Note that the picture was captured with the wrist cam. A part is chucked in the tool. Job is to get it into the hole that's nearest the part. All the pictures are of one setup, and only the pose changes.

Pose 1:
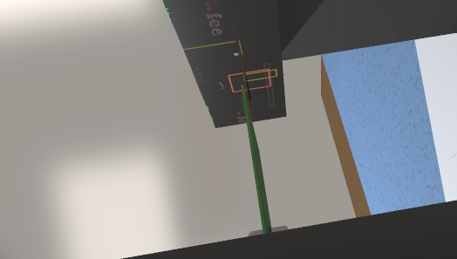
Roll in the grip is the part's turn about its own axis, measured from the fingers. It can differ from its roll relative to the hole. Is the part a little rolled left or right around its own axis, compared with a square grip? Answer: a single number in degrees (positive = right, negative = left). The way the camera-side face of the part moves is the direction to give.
0

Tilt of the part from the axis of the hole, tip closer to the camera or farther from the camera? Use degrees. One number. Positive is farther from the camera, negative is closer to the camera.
0

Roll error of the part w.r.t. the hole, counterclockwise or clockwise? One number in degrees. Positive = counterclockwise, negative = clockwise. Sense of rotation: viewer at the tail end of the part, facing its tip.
0

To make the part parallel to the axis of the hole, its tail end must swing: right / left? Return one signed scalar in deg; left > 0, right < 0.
0
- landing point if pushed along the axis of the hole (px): [242, 66]
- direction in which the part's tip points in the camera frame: [-0.17, -0.92, 0.36]

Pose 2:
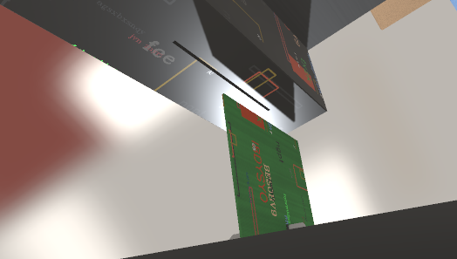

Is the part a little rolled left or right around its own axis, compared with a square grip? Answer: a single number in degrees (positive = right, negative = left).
-30

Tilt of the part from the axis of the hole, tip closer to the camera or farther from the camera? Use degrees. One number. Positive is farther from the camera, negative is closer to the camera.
-4

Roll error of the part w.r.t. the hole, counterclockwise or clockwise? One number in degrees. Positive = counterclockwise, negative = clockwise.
0

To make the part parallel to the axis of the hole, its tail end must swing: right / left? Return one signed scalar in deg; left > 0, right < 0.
-3
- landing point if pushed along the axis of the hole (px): [261, 108]
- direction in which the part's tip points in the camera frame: [-0.17, -0.92, 0.36]

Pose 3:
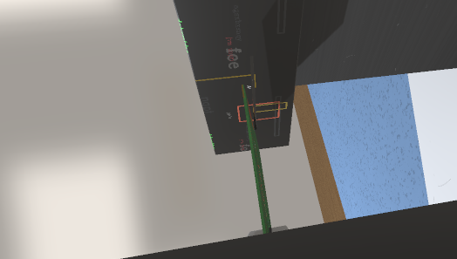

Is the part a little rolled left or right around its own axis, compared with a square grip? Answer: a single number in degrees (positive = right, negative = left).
0

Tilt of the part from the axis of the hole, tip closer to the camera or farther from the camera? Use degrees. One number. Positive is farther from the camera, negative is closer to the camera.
0

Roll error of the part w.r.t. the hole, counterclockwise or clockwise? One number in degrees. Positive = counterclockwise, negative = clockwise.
+5

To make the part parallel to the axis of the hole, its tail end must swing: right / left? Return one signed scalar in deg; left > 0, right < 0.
0
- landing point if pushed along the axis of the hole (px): [248, 98]
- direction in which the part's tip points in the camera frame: [-0.17, -0.92, 0.36]

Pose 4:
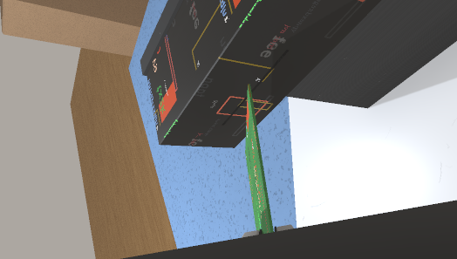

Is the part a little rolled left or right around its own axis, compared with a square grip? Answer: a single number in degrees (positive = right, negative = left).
+9

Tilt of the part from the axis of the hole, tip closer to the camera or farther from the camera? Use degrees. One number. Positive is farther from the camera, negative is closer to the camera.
+4

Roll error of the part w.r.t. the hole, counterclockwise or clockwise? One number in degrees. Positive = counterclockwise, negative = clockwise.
+28

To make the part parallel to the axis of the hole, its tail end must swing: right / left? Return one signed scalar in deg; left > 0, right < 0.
-5
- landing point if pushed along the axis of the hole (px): [242, 103]
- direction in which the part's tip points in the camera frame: [-0.17, -0.92, 0.36]

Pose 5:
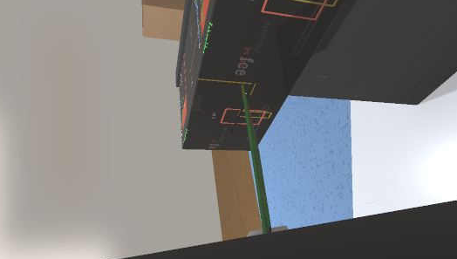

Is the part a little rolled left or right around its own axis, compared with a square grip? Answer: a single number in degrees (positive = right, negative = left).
0

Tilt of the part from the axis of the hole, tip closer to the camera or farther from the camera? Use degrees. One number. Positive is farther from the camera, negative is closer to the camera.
+3

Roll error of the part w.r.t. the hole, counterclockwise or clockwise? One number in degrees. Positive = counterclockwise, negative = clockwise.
+21

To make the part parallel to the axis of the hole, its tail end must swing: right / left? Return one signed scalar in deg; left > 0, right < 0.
+2
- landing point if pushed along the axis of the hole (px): [248, 95]
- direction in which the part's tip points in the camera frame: [-0.17, -0.92, 0.36]
